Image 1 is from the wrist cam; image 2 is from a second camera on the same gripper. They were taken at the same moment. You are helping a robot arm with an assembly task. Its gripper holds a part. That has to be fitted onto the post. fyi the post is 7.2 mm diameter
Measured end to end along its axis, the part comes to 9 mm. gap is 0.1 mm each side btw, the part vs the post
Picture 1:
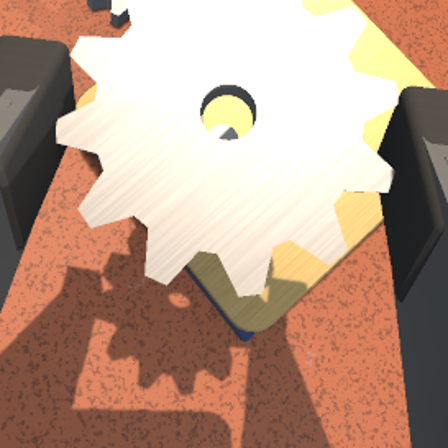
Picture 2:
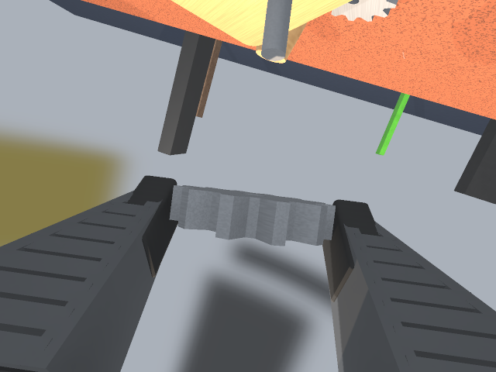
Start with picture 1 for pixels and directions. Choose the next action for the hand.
Move the part 0.6 mm up in the image. Then guide it straight on.
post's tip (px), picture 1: (222, 140)
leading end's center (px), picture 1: (227, 120)
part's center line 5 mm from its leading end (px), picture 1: (228, 115)
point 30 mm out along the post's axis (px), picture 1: (224, 125)
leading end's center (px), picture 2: (254, 194)
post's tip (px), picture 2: (273, 54)
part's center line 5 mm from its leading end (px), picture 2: (251, 211)
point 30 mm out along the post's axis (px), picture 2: (260, 156)
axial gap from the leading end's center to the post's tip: 41.2 mm
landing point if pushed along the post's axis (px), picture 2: (271, 53)
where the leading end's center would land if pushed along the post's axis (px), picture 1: (224, 143)
